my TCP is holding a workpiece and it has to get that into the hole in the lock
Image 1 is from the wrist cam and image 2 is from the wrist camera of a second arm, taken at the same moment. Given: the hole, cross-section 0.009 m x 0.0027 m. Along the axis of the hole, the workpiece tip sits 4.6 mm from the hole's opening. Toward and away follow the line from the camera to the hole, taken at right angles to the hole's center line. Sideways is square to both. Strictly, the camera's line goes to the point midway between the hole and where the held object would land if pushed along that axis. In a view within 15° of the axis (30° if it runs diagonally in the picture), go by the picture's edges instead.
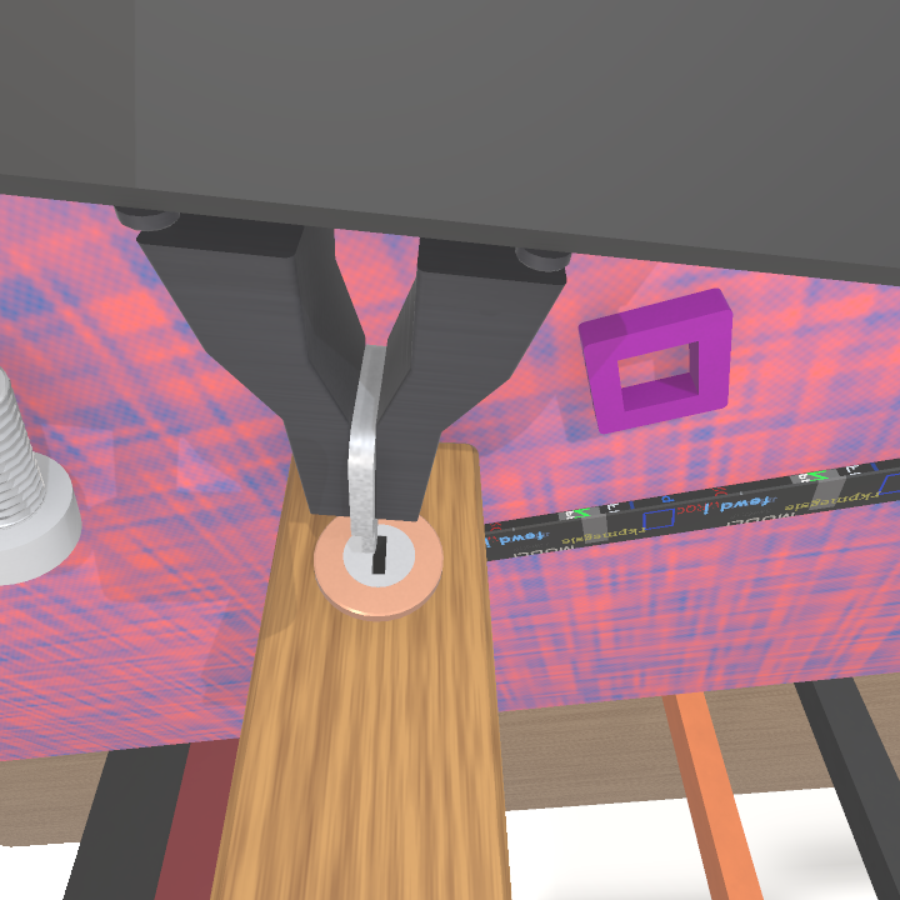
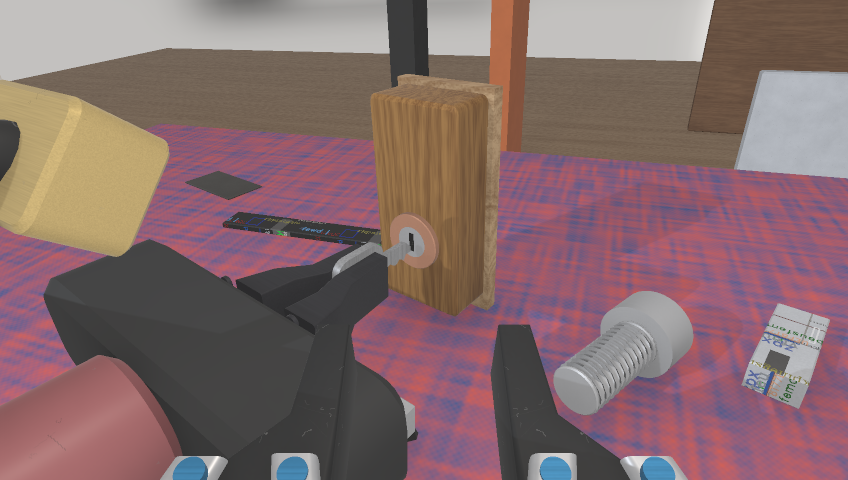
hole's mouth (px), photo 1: (379, 554)
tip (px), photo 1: (370, 541)
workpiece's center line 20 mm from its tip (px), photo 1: (370, 481)
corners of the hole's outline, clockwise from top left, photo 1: (374, 535), (386, 536), (385, 574), (371, 574)
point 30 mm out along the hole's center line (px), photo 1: (381, 463)
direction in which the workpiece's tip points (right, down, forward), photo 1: [-0.10, 0.64, 0.76]
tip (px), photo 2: (408, 247)
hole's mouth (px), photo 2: (411, 242)
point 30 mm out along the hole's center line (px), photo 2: (365, 271)
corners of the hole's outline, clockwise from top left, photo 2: (408, 232), (413, 234), (414, 251), (409, 250)
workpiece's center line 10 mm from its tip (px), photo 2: (393, 257)
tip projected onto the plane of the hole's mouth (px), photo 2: (414, 243)
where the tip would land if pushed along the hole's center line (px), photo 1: (370, 553)
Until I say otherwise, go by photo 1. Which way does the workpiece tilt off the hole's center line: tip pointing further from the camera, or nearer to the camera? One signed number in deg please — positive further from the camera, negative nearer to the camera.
0.0
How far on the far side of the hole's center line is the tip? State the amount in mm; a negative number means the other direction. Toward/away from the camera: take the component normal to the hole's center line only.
0.3
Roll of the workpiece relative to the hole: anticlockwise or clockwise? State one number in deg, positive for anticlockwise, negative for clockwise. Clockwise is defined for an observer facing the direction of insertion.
-2.9
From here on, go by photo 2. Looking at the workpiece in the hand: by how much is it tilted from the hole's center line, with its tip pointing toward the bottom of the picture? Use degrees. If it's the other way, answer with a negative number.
0.0
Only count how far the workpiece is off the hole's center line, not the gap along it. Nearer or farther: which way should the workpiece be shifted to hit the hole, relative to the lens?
Farther
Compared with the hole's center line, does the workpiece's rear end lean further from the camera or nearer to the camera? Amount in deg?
0.0 deg
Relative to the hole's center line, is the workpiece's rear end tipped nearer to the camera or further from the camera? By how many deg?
0.0 deg
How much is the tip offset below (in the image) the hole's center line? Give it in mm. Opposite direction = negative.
1.3
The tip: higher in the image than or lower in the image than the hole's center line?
lower
